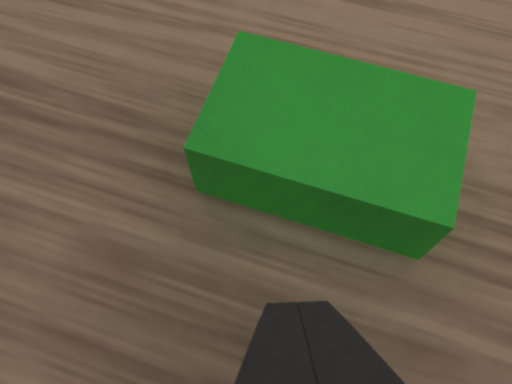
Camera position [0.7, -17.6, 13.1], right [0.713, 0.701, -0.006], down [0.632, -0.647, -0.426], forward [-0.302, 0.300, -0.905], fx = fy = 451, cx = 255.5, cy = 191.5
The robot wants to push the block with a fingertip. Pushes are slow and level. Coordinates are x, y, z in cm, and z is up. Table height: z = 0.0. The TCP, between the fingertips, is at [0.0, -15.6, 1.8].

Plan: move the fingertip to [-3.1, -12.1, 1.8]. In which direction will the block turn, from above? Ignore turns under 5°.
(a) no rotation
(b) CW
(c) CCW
b

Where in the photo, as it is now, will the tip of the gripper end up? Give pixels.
[297, 151]

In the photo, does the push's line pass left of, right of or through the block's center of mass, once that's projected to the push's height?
Left of it

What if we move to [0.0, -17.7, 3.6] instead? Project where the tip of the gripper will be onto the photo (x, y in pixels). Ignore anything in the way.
[230, 378]
